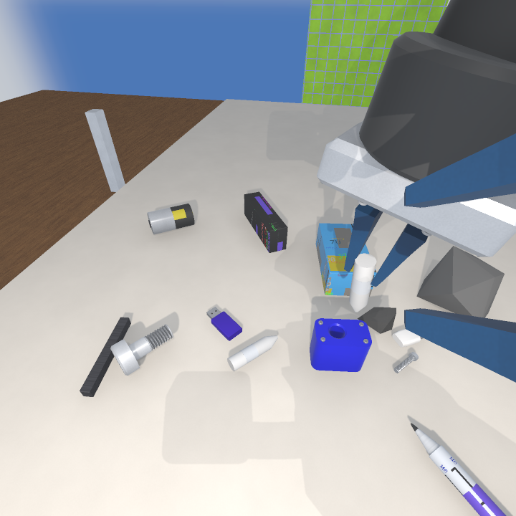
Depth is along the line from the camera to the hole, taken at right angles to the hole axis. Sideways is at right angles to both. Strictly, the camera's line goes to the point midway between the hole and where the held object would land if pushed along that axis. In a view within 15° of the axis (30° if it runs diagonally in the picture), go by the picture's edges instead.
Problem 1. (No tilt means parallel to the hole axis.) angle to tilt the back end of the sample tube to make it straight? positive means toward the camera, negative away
-7°

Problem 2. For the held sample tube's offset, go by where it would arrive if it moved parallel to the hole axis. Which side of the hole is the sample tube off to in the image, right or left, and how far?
Right, 9.5 mm

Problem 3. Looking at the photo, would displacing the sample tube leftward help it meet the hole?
Yes

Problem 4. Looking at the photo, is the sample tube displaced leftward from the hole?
No

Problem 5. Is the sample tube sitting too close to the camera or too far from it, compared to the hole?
Too close

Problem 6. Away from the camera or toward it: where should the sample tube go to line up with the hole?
Away from it

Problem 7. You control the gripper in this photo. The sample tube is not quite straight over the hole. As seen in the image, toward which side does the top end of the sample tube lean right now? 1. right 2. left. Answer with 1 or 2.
2

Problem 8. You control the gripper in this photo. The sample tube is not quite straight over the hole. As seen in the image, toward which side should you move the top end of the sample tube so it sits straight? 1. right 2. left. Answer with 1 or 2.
1
